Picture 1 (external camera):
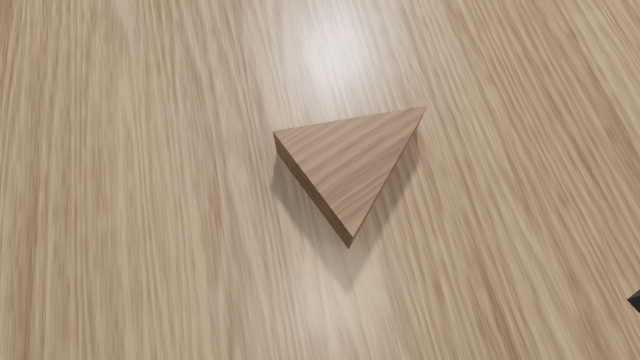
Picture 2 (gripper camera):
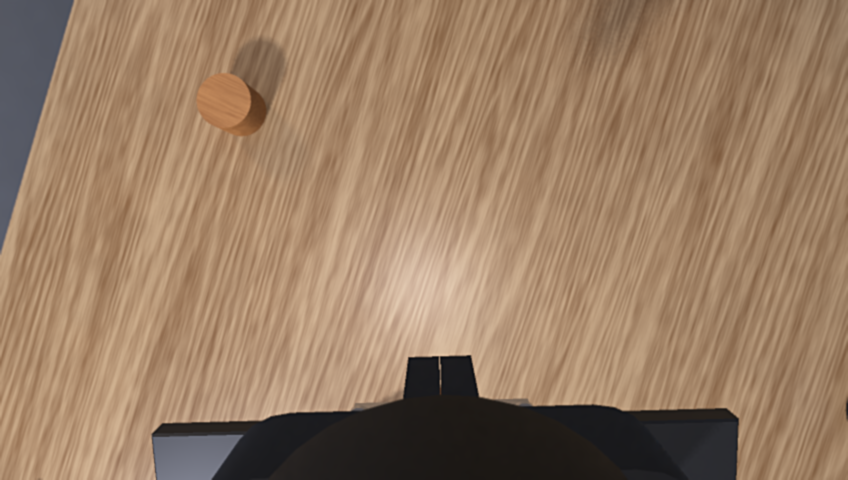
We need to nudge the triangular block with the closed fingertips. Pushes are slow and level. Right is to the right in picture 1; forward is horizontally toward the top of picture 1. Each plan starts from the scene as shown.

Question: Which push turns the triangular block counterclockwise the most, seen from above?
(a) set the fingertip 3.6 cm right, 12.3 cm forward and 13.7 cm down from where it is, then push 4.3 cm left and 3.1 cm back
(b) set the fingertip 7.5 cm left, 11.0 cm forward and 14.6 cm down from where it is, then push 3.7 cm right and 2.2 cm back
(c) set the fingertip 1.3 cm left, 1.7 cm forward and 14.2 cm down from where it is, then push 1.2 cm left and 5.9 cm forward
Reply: (b)
